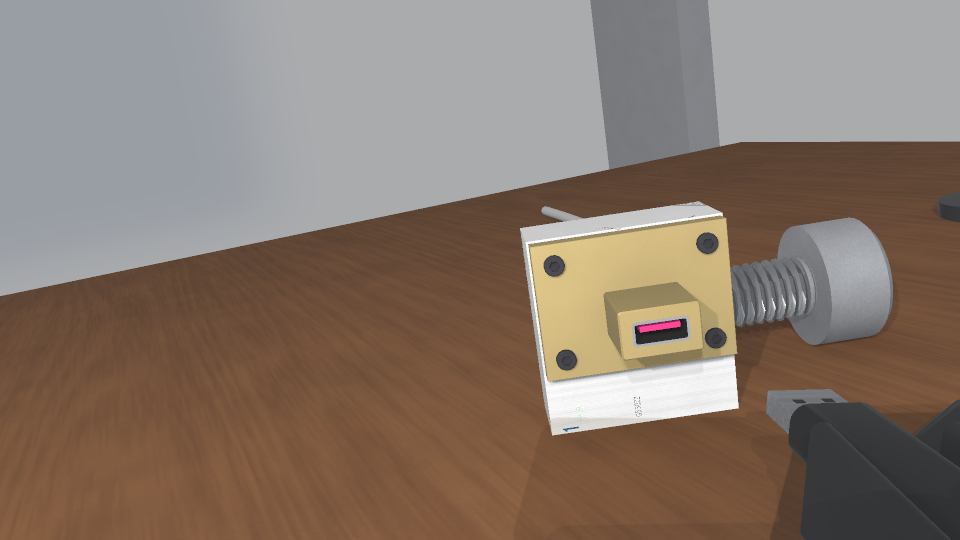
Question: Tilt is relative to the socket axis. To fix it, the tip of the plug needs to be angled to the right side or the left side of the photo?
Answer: It needs to be angled to the right side.

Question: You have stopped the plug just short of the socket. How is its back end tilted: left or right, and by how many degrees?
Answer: Right, 3°

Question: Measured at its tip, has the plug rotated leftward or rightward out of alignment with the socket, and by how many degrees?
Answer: Leftward, 3°

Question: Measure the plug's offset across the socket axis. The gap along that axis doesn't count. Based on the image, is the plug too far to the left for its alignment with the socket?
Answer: No

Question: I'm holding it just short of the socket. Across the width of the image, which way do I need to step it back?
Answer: To the left.

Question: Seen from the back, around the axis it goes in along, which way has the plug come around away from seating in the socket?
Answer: Clockwise

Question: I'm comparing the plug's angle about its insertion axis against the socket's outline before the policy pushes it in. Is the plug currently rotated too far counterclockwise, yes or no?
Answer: No.

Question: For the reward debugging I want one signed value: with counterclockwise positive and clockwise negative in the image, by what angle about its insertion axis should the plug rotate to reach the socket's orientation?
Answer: 8°
